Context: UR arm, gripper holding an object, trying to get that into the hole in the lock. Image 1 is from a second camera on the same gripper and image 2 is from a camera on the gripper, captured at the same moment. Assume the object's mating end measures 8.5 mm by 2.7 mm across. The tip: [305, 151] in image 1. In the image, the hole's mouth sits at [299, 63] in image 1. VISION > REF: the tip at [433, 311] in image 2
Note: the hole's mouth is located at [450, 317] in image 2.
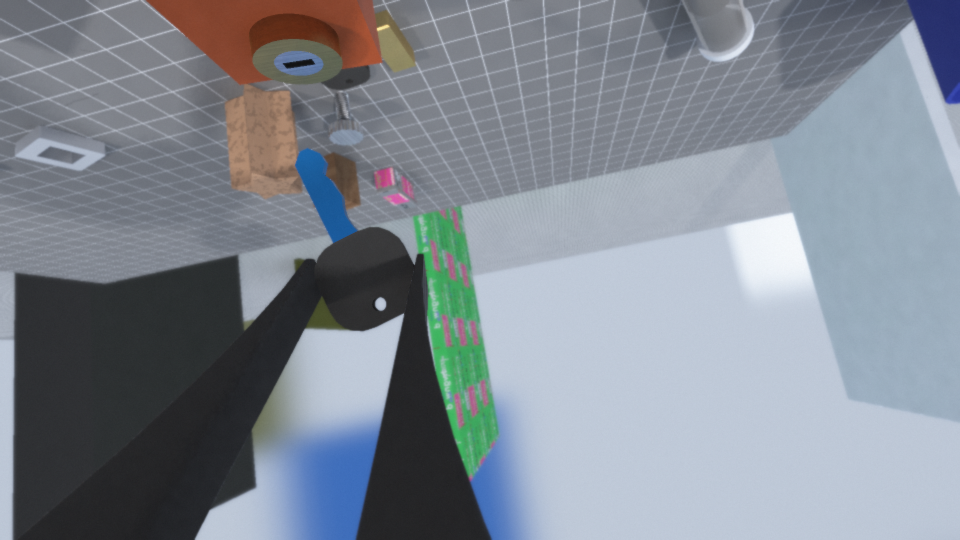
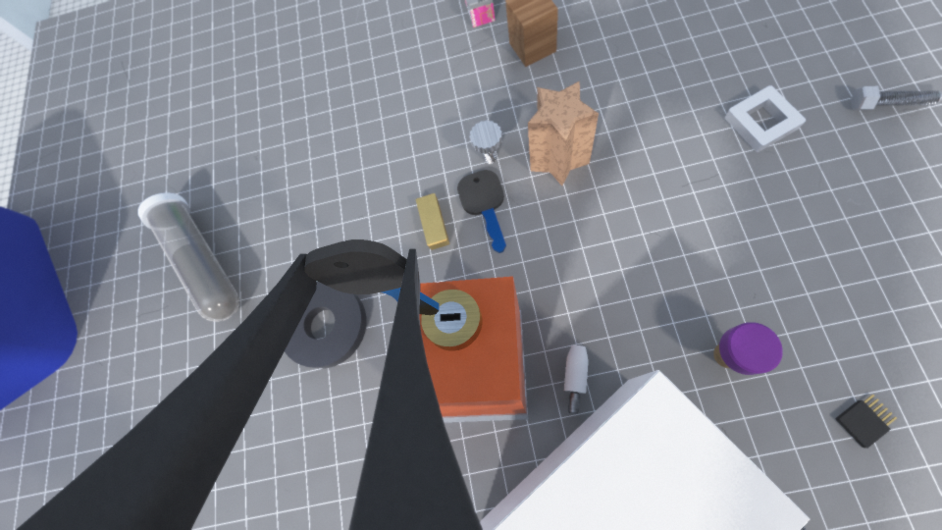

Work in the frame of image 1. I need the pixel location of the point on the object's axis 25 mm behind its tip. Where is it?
[342, 226]
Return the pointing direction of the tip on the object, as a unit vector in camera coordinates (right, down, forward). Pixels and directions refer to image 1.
[-0.45, -0.89, 0.03]
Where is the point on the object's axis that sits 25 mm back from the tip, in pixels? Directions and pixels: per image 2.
[394, 289]
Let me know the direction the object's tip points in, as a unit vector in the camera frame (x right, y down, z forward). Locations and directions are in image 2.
[0.42, 0.38, 0.82]
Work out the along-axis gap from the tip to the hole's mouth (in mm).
31.1
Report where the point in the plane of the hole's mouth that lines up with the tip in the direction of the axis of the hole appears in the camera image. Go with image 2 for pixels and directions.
[449, 333]
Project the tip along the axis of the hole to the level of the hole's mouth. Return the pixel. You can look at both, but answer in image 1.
[290, 50]
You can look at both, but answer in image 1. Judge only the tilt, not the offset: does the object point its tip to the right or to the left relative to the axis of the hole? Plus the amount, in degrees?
16° left
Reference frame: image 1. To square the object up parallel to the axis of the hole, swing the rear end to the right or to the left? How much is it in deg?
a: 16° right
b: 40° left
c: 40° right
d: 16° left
d
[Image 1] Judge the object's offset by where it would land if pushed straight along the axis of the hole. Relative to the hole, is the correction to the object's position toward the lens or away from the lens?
Away from the lens
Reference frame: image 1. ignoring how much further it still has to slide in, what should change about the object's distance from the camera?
make it farther
